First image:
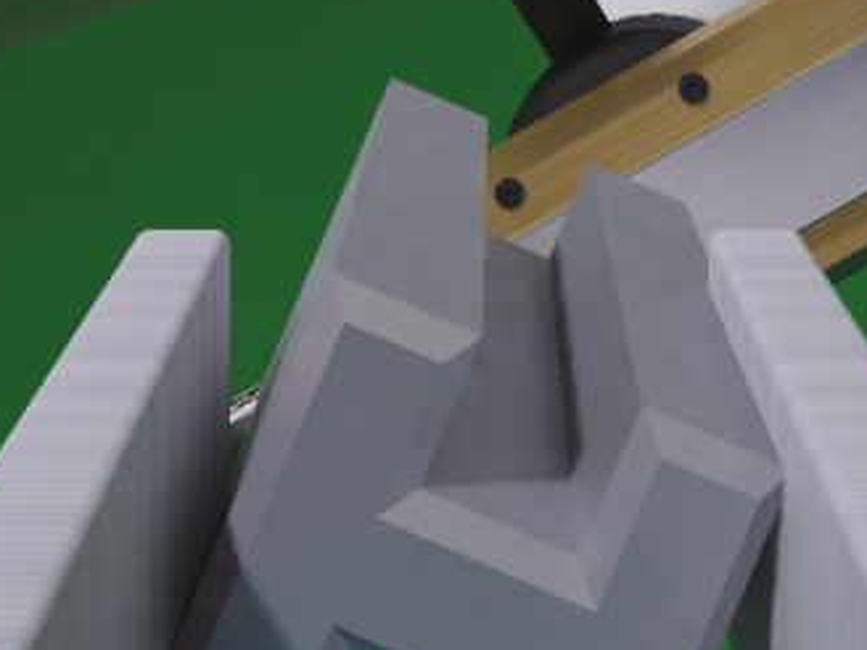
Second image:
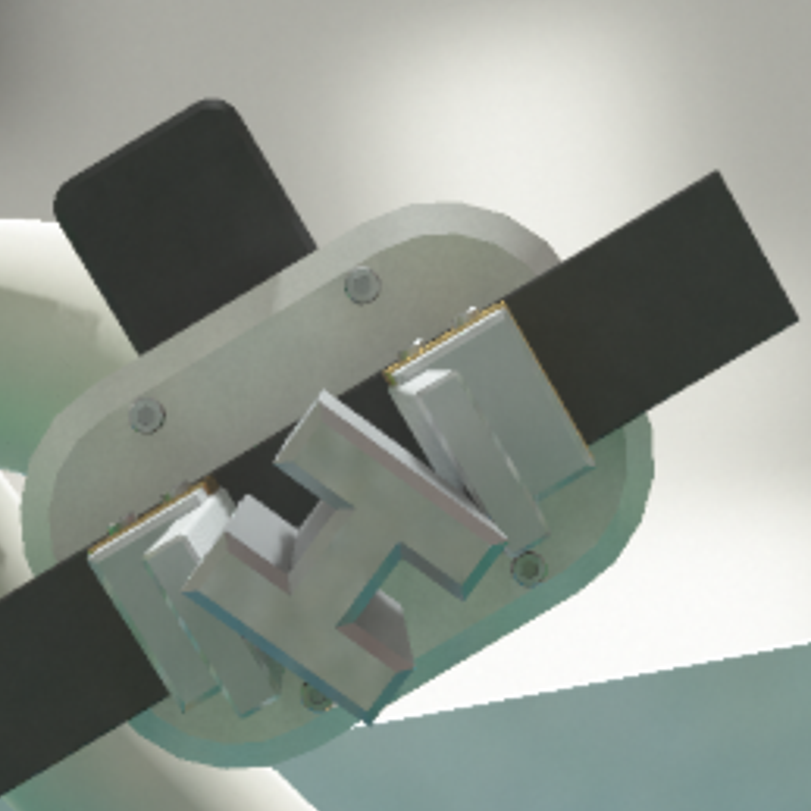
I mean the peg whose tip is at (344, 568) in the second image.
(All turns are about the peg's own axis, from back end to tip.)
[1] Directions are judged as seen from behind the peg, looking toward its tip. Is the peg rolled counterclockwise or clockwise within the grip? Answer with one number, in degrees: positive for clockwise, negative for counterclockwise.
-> 23
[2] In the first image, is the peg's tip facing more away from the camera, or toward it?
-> away
